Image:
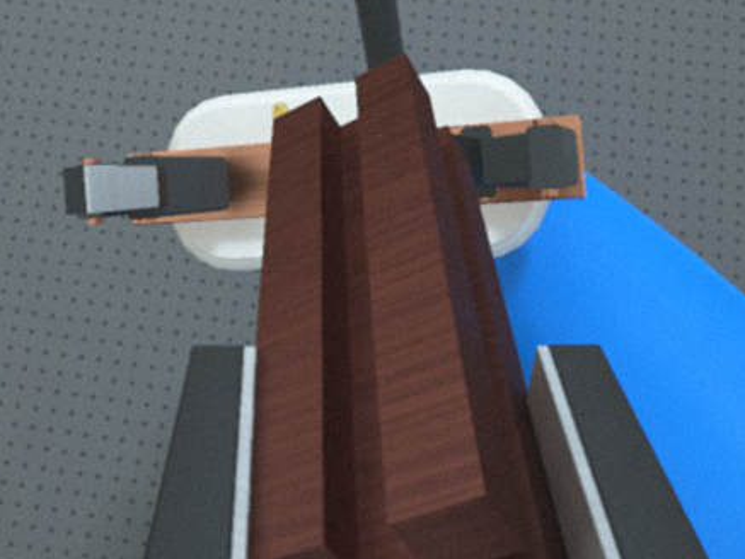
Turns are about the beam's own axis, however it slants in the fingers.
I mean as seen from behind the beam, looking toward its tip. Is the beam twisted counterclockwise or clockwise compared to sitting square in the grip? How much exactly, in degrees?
Counterclockwise, 30 degrees
